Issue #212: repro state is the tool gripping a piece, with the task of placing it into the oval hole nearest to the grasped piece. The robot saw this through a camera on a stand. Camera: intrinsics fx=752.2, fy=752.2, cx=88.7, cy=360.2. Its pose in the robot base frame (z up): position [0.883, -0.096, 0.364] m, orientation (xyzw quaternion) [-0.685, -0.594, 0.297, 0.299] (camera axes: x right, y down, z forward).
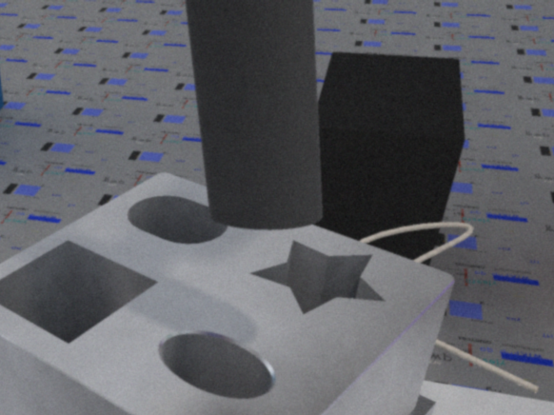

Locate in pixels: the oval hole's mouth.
[215, 362]
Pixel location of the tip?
[263, 215]
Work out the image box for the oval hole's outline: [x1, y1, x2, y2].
[161, 331, 272, 396]
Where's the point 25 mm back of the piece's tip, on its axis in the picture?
[257, 137]
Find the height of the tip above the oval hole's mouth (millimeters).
48.5
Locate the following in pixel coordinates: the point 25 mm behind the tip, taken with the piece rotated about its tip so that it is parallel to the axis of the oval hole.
[271, 141]
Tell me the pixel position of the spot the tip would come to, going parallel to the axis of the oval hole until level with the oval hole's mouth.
[250, 333]
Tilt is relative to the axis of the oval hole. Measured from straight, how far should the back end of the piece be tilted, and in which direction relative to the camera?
10°, toward the camera
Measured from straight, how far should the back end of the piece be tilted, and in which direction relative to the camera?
10°, toward the camera
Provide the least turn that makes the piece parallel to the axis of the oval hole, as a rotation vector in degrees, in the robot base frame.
[-6, 13, 0]
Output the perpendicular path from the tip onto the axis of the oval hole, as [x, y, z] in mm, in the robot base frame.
[13.5, -16.5, 0.0]
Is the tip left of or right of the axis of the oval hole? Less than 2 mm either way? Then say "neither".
Right
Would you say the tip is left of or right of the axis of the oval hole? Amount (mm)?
11.4 mm right
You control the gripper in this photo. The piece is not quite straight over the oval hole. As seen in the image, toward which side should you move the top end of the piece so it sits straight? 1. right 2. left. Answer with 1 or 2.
1
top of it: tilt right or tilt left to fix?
right
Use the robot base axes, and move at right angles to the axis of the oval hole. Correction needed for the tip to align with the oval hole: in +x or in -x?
+x
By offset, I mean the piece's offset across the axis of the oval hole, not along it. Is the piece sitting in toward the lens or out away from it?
out
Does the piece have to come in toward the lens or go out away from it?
in
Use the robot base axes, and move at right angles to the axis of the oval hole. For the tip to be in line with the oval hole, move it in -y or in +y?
-y
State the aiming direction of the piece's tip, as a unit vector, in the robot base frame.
[0.22, 0.11, -0.97]
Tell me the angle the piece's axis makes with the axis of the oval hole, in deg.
14
